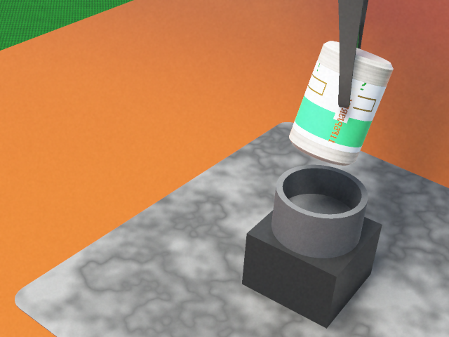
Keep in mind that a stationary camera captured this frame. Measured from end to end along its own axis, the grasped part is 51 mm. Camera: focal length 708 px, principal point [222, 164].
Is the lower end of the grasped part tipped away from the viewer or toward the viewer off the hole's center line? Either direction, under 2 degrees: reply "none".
toward
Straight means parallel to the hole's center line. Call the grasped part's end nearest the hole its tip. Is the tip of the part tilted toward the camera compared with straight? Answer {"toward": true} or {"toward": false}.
{"toward": true}
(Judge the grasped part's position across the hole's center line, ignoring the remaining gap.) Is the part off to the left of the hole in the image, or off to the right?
It's off to the left.
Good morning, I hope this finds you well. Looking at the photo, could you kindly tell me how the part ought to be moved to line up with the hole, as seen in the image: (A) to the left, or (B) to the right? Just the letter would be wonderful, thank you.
B
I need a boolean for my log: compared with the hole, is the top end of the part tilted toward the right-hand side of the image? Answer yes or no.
yes
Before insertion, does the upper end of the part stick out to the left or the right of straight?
right
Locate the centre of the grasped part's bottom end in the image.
[320, 152]
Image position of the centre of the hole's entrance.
[321, 190]
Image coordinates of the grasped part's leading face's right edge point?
[350, 162]
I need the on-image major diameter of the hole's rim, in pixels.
80
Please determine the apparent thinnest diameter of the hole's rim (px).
45
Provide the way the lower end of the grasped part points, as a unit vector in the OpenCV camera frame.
[-0.31, 0.90, 0.30]
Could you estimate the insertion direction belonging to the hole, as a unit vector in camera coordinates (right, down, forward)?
[-0.06, 0.83, 0.55]
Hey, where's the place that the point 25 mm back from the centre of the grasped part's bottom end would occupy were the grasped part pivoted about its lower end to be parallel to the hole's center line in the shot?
[327, 106]
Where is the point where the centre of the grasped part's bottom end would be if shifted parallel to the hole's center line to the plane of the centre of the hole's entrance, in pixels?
[314, 189]
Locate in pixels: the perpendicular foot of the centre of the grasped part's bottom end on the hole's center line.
[328, 152]
